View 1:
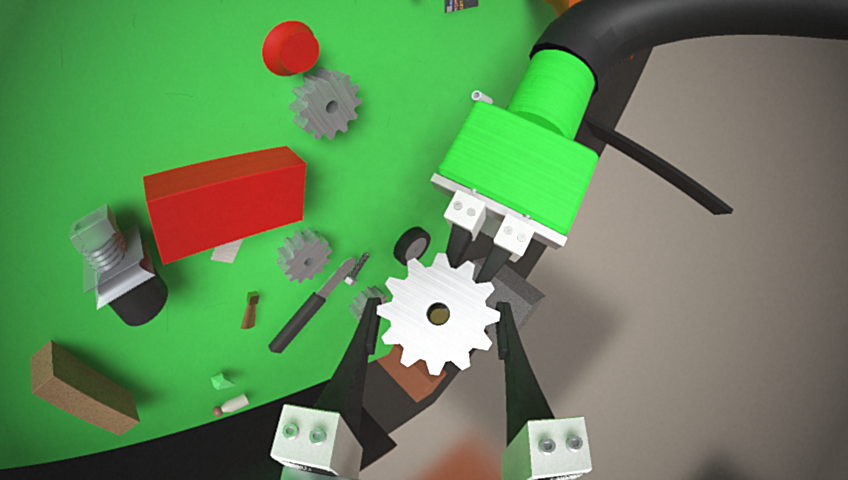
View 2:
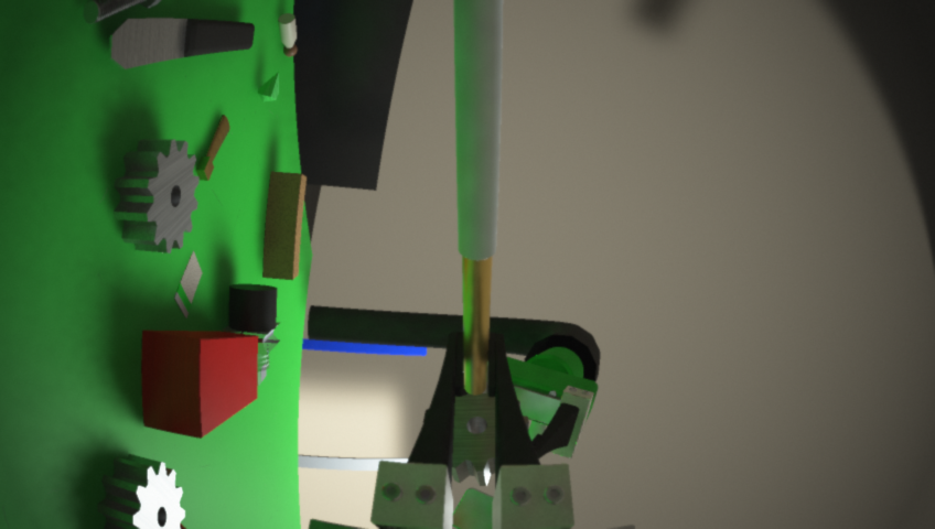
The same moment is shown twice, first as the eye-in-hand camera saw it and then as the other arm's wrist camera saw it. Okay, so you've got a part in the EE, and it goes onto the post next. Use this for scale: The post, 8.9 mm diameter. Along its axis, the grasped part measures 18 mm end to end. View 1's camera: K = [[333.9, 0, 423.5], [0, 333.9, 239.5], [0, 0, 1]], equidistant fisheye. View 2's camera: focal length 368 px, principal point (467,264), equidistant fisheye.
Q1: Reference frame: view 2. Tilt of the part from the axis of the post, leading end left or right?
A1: Left

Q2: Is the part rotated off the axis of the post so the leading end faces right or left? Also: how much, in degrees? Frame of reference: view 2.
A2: Left, 6°

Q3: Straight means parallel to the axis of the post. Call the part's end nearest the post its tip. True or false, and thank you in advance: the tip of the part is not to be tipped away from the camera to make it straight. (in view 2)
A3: True

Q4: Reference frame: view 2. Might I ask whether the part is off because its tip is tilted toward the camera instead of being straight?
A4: No

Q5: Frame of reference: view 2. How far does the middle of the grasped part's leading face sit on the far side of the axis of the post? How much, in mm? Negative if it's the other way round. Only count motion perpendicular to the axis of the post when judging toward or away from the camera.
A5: -3.1

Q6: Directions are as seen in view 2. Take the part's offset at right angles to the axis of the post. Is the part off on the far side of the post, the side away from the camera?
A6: No

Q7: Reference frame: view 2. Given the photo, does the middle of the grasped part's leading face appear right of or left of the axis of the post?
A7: Right

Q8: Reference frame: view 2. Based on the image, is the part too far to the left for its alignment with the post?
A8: No
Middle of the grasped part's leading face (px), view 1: (438,313)
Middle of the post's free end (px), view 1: (438,317)
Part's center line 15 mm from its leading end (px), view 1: (438,313)
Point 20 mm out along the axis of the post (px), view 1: (434,317)
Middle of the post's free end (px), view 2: (475,386)
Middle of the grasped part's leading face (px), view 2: (476,425)
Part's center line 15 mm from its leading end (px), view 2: (479,440)
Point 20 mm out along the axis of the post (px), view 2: (474,411)
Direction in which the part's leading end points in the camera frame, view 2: [-0.10, -0.83, -0.55]
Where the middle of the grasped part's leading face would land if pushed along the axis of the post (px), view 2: (477,392)
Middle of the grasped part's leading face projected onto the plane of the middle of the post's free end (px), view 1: (443,312)

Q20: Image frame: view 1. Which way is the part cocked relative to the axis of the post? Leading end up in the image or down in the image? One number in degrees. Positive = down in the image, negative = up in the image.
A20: -1
